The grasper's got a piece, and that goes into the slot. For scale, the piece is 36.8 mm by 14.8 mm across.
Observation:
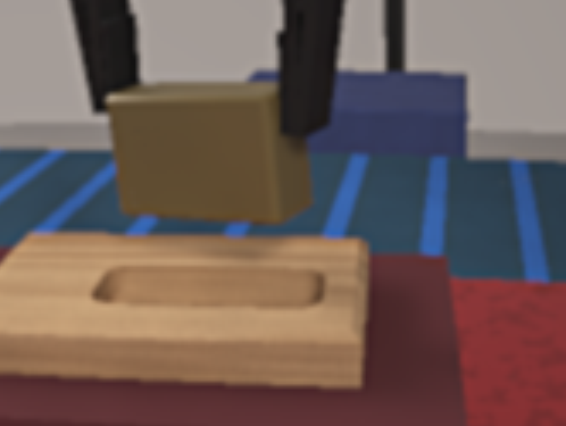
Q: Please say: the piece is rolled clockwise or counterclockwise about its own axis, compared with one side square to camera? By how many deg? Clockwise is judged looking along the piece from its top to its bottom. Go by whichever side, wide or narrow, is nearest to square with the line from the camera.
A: clockwise, 34 degrees

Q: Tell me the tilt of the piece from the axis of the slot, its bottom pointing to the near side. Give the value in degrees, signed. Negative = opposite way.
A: 2

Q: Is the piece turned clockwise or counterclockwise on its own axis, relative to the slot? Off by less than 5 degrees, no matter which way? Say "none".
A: clockwise

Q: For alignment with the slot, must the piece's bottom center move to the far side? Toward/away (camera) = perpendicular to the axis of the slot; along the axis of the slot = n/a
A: no

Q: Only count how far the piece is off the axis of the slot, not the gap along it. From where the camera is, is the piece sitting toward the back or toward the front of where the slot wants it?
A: back

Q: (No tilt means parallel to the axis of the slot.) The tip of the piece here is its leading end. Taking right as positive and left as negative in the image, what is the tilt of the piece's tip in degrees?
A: 4°

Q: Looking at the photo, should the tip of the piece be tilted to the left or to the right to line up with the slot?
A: To the left.

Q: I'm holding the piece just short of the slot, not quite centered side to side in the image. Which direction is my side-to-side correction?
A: Leftward.

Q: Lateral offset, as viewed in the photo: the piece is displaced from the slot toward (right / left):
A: Right

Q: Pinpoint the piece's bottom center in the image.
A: (215, 210)

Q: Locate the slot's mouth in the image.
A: (209, 285)

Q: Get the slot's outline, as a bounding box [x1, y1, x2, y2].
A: [85, 264, 327, 309]

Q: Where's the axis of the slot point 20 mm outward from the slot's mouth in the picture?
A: (206, 184)

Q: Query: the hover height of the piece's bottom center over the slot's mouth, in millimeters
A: 12.3 mm

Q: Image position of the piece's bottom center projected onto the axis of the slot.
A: (207, 223)

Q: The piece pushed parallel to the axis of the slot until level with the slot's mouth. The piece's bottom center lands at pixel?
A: (217, 270)
